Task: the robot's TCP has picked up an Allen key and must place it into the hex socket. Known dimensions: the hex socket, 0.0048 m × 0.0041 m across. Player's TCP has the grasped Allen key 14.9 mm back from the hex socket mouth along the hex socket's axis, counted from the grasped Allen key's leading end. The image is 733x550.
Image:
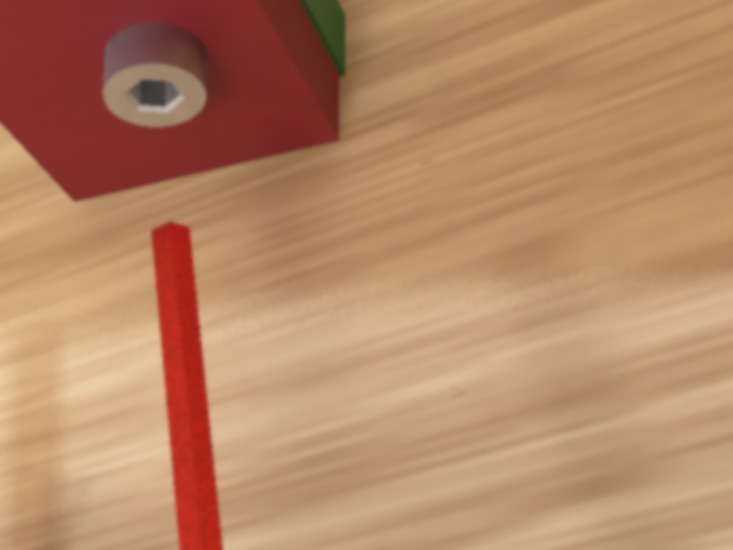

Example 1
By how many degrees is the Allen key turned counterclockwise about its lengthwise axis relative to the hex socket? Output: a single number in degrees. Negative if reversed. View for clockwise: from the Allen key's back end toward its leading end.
-23
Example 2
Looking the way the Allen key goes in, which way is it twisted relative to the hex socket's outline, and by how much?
Clockwise, 23°
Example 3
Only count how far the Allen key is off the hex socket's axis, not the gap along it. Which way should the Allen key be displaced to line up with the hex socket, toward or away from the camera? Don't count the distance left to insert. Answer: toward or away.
away
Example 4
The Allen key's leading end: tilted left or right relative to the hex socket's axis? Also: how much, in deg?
left, 6 degrees
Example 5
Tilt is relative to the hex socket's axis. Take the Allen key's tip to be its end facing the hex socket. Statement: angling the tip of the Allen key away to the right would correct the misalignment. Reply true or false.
true
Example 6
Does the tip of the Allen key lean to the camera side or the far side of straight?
It leans to the far side, by 9°.
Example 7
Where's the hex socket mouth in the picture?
[154, 96]
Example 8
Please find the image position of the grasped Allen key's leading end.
[170, 233]
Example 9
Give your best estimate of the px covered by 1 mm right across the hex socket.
10.8
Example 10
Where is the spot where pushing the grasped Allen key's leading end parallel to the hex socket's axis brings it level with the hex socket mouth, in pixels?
[175, 90]
